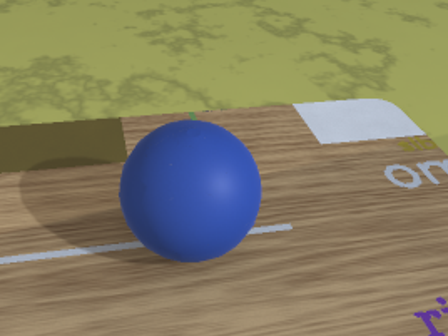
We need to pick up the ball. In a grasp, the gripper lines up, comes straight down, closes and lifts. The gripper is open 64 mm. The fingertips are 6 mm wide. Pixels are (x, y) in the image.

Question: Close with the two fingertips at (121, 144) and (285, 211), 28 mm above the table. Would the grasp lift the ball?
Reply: Yes
